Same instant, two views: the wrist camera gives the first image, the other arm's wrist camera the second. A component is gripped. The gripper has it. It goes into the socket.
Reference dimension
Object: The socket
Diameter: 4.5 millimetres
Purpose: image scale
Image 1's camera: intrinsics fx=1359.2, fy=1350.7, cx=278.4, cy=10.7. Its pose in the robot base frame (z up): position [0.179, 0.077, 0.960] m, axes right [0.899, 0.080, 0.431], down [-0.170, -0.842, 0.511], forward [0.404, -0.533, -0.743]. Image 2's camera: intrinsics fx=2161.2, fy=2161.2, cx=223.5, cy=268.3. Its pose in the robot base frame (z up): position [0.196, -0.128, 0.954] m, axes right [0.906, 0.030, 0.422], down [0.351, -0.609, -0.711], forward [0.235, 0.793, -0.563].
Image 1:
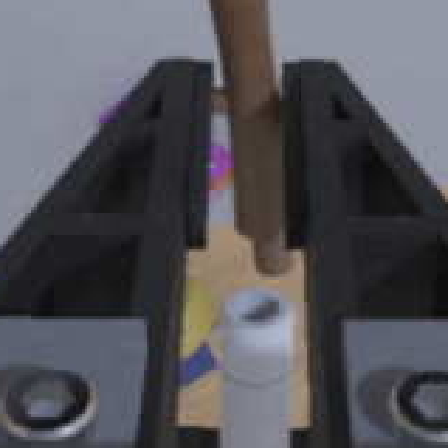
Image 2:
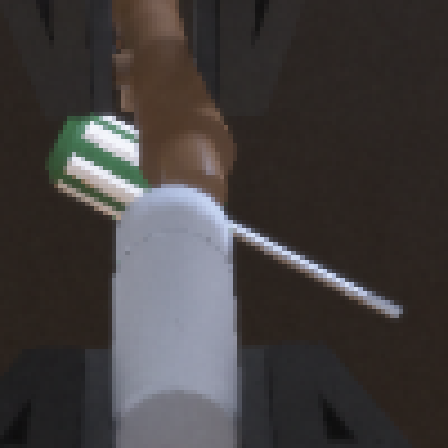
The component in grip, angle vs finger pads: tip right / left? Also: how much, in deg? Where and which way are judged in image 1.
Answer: 7° right

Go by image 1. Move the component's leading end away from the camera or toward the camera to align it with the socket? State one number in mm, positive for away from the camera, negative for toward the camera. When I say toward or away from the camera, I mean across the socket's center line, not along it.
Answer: 0.1

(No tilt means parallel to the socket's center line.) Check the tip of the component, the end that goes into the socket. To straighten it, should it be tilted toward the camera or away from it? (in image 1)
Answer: Toward the camera

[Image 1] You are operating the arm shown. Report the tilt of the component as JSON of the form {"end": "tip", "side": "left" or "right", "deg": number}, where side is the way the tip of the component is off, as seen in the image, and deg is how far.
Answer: {"end": "tip", "side": "right", "deg": 7}

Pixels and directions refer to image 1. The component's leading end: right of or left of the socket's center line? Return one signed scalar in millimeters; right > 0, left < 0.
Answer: 1.7
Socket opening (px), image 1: (256, 307)
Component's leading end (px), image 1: (275, 265)
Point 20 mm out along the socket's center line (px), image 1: (259, 126)
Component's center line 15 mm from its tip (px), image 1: (257, 133)
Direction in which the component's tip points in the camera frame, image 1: [0.11, 0.88, 0.46]
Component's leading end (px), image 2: (198, 195)
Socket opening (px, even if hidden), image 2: (173, 233)
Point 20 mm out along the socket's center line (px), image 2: (171, 103)
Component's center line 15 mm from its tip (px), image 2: (167, 90)
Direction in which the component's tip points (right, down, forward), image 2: [0.16, 0.53, -0.83]
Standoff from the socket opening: 5.0 mm
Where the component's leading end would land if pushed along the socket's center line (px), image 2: (199, 231)
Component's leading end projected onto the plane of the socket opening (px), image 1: (274, 308)
